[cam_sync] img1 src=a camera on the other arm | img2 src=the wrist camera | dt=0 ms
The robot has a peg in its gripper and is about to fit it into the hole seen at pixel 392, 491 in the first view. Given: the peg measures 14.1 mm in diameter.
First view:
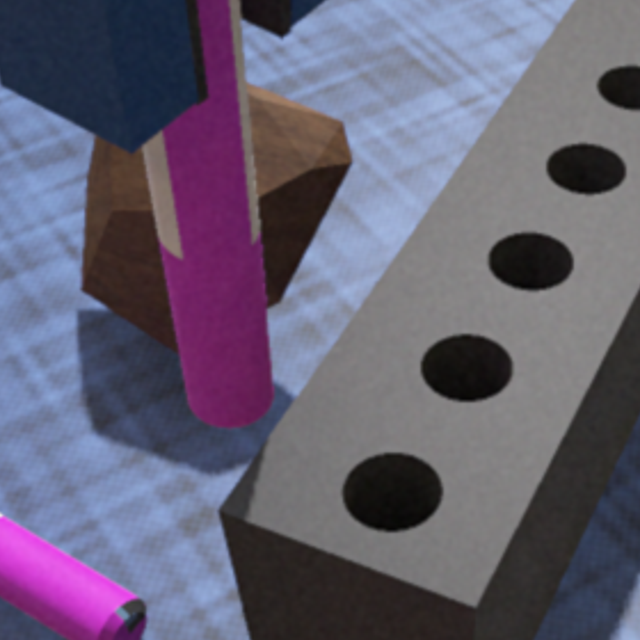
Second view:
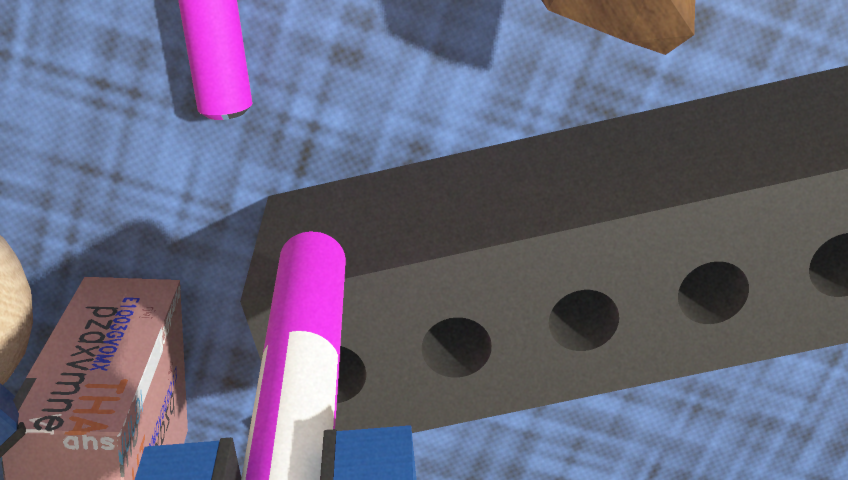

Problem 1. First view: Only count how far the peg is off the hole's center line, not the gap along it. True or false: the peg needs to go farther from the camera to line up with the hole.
False
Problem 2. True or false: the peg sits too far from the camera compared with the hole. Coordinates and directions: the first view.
True
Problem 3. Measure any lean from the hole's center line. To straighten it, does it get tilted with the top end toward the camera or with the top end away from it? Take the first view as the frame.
Top away
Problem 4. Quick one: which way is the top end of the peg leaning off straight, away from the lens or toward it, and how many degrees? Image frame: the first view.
Toward the lens, 2.9°
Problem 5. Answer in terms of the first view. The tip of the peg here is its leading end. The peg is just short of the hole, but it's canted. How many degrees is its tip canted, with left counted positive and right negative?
+2.8°
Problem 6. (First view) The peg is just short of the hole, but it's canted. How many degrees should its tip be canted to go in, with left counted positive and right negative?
-2.8°
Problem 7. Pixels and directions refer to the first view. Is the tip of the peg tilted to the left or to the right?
The tip is tilted to the left.
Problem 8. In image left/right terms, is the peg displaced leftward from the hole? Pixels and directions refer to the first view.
Yes
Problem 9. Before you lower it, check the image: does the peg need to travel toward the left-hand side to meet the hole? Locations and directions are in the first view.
No
